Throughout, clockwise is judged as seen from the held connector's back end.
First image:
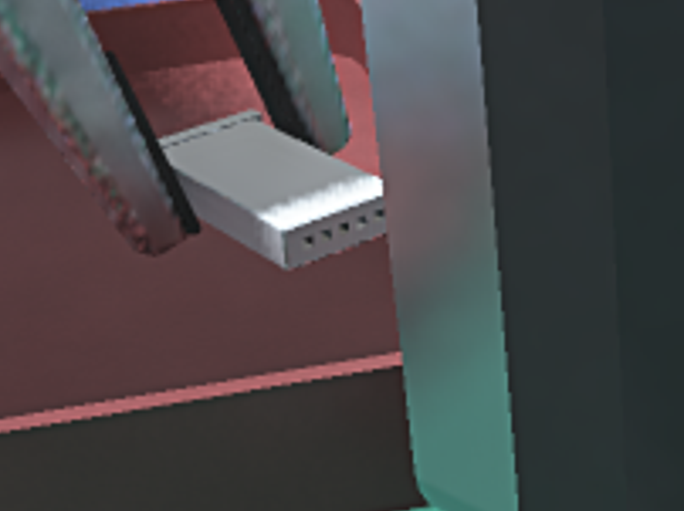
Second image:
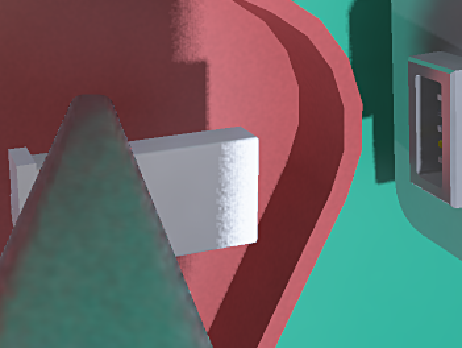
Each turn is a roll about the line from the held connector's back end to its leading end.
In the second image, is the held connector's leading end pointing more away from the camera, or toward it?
Away

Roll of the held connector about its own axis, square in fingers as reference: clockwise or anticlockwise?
Anticlockwise
